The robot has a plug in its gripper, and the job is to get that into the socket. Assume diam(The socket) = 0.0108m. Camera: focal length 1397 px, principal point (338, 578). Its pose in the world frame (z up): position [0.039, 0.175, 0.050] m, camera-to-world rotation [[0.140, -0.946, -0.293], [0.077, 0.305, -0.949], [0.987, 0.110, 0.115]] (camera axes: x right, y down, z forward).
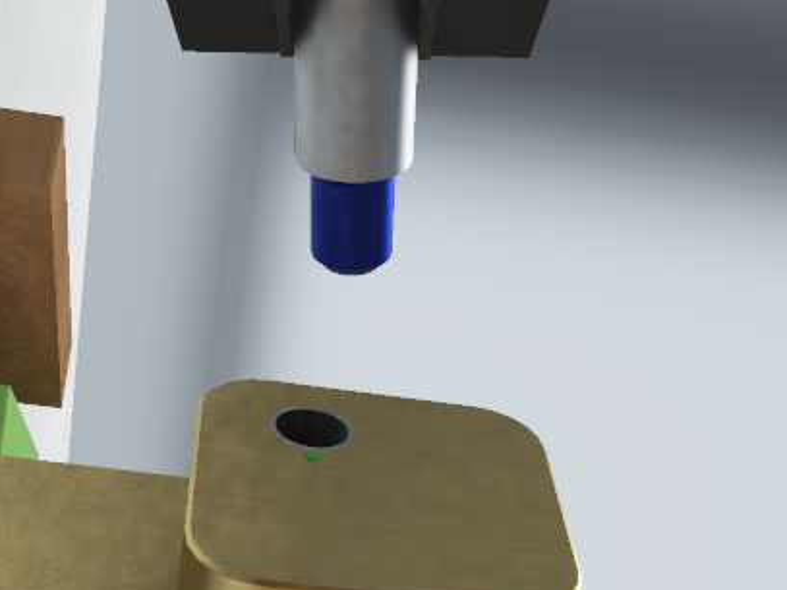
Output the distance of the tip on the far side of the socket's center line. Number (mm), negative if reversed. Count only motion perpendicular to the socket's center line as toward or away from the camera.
-9.5

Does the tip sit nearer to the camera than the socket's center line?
yes

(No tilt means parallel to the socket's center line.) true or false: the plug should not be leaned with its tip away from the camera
true

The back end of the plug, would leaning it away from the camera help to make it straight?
Yes

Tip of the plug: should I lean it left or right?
Left.

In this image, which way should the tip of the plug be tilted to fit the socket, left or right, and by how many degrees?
Left, 8 degrees

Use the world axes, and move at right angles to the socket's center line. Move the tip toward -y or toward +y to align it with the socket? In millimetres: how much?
-y, 9.1 mm

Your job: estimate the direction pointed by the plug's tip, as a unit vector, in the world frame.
[-0.91, -0.39, 0.15]

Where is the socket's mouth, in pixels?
(311, 428)

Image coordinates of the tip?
(351, 261)

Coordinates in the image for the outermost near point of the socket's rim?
(308, 446)

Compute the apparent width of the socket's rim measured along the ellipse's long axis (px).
74 px

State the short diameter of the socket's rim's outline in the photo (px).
37 px

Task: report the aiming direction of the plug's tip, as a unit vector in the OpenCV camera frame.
[-0.01, 0.75, 0.66]

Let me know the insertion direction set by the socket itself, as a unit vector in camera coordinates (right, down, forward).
[-0.16, 0.80, 0.58]

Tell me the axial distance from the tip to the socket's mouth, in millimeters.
30.2 mm

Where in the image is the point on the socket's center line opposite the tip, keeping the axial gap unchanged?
(345, 231)

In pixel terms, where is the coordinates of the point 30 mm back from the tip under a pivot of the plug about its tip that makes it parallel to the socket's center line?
(393, 17)

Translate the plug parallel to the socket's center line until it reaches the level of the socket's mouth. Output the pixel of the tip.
(316, 463)
